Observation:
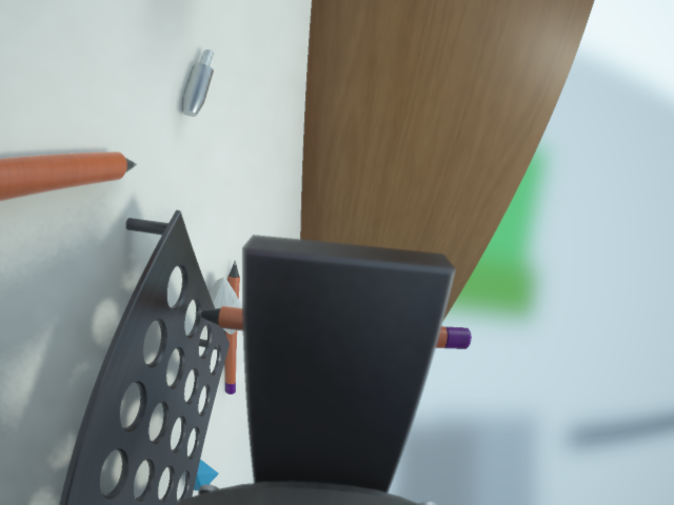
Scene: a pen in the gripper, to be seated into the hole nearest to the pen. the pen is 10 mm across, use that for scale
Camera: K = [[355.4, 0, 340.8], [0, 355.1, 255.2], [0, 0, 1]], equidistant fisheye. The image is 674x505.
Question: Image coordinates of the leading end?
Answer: (195, 313)

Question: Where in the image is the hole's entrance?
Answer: (193, 318)

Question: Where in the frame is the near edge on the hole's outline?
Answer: (186, 316)

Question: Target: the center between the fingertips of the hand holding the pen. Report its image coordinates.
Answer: (327, 323)

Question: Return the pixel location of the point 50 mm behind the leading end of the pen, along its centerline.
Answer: (306, 327)

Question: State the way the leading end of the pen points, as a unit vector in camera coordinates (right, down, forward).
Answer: [-0.99, -0.10, -0.03]

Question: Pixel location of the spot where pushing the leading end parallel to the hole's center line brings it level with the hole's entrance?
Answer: (192, 312)

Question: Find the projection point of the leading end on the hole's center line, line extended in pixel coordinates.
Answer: (196, 318)

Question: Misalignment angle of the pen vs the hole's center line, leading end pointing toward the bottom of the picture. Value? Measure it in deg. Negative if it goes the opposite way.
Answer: 3

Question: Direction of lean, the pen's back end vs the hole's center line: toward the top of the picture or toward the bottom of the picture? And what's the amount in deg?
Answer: Up, 3 degrees

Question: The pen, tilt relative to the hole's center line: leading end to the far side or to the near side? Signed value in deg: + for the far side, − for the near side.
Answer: -1

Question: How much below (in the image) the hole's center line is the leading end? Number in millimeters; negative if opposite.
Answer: -2

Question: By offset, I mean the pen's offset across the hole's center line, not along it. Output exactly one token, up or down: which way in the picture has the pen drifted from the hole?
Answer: up

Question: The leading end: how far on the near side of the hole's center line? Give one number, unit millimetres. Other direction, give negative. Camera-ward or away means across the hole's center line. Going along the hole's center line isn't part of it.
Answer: 2
